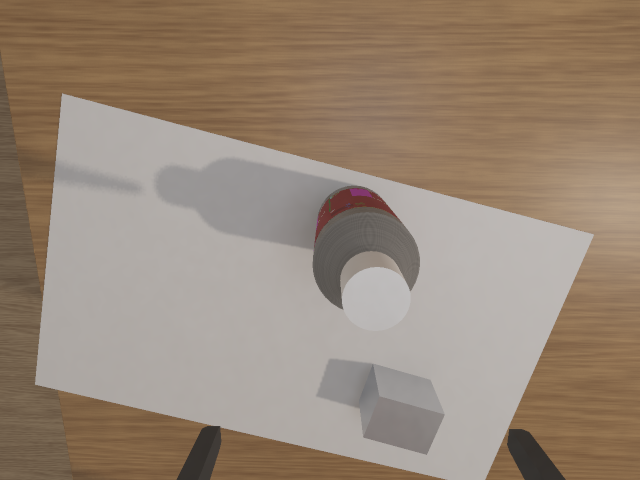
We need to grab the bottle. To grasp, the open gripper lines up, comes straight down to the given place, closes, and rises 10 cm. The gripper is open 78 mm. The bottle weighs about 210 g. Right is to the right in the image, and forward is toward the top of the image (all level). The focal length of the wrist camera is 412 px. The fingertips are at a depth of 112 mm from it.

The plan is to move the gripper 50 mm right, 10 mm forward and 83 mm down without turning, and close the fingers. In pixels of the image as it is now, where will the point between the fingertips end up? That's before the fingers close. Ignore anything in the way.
(458, 288)

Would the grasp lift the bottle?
No

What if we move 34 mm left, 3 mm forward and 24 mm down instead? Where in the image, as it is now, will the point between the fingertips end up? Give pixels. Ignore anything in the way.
(252, 374)

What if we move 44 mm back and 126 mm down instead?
(343, 347)

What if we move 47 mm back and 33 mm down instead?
(352, 477)

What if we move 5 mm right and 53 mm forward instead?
(389, 247)

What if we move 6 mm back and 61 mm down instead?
(350, 343)

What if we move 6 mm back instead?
(363, 454)

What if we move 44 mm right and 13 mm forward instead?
(533, 397)
